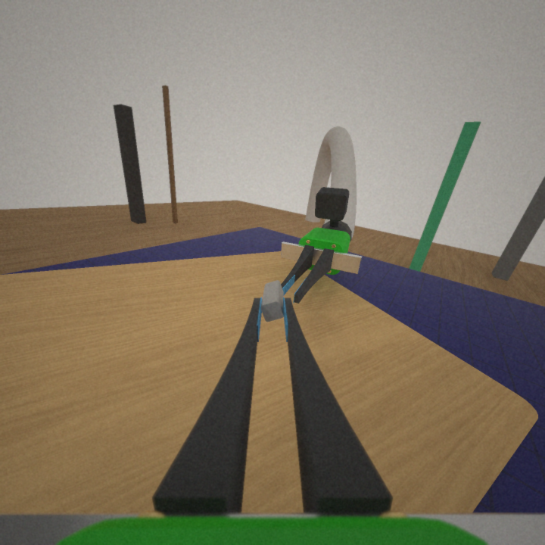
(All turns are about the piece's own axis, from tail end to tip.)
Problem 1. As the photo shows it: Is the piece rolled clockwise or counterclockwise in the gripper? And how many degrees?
19° counterclockwise
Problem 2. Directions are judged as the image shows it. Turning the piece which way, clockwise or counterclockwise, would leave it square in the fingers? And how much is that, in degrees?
19° clockwise
